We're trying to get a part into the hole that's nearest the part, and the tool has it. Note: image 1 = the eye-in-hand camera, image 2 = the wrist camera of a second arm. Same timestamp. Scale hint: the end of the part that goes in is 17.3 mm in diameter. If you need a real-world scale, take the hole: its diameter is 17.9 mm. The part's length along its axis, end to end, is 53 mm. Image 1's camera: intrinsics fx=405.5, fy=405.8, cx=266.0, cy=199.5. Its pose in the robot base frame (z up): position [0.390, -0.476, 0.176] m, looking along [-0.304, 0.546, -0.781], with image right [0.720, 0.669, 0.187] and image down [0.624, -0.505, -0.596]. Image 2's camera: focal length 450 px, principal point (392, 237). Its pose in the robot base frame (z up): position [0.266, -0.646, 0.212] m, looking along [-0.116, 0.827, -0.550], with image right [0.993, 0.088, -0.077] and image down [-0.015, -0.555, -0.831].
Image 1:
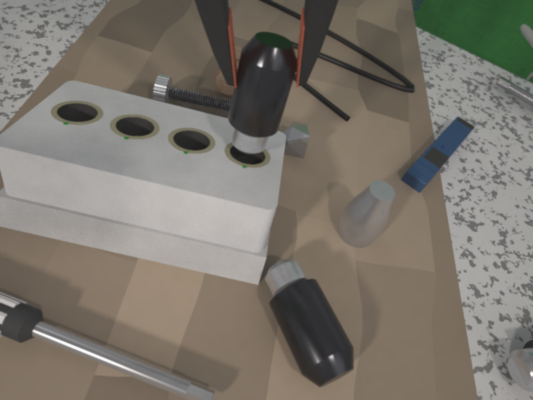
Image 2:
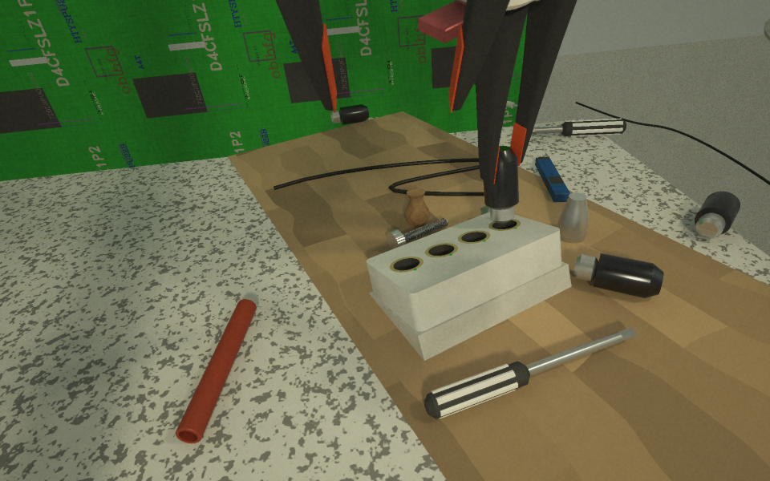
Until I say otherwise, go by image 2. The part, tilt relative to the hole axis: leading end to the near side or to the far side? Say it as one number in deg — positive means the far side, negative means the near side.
+1
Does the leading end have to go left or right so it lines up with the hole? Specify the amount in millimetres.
1 mm right
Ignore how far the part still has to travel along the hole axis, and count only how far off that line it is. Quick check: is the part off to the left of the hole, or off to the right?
It's off to the left.
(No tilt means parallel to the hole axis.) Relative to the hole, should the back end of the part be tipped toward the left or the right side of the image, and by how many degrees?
Toward the left side, 3 degrees
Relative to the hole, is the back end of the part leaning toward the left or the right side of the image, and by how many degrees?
Toward the right side, 3 degrees
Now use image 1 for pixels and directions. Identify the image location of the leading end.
(247, 146)
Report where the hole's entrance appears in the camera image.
(247, 153)
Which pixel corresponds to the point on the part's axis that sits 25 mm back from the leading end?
(258, 101)
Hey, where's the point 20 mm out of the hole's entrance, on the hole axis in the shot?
(255, 117)
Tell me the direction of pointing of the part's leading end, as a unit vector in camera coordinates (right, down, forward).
[-0.23, 0.72, 0.65]
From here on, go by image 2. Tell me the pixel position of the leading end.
(502, 220)
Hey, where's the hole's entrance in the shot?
(504, 224)
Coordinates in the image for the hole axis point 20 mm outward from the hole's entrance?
(501, 198)
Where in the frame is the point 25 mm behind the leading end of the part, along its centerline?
(500, 187)
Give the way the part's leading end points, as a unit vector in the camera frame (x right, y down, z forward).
[0.14, 0.91, 0.40]
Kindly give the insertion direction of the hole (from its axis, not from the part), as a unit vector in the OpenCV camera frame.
[0.18, 0.91, 0.37]
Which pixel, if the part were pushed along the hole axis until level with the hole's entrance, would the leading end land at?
(503, 224)
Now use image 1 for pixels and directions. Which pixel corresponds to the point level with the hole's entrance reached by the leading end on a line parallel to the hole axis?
(246, 152)
